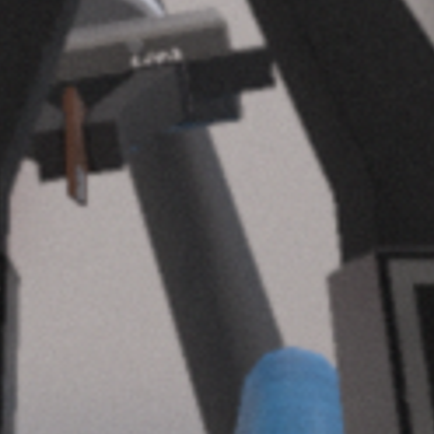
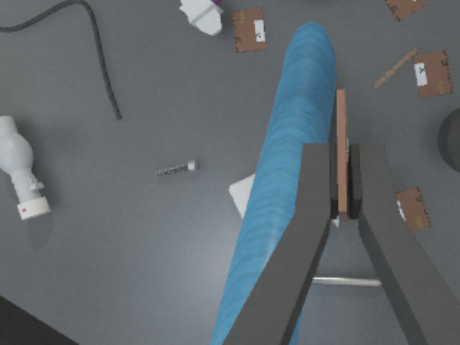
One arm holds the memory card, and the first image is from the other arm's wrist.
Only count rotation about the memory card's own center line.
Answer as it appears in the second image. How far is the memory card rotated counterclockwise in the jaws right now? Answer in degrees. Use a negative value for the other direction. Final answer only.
6
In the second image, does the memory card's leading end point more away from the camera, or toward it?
away
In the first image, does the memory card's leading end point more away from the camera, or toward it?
toward
